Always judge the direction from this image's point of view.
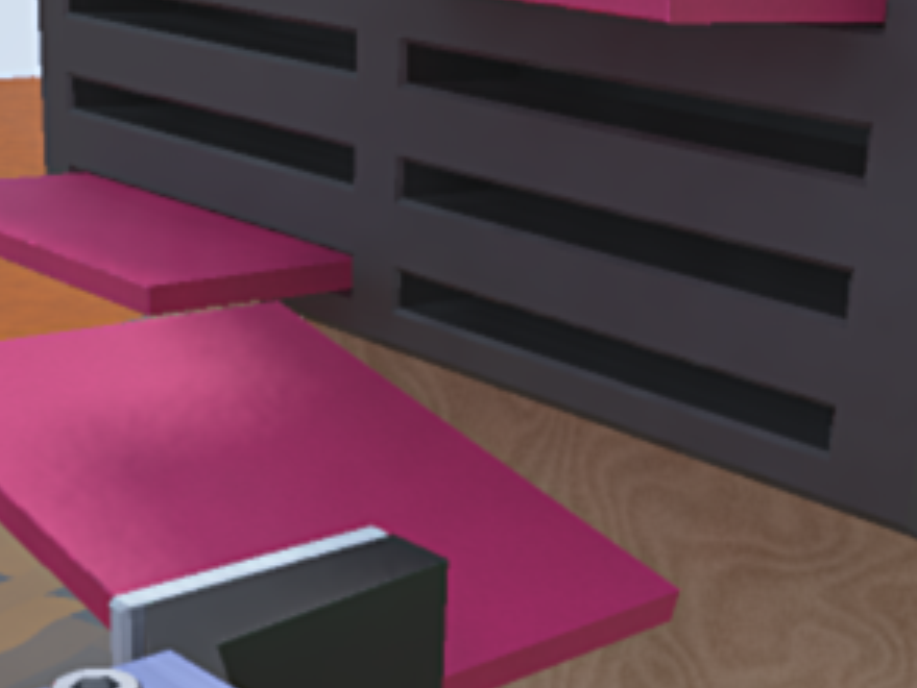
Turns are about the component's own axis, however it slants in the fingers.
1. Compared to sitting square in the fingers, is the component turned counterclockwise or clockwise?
Clockwise
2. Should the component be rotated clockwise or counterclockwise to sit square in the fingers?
Counterclockwise
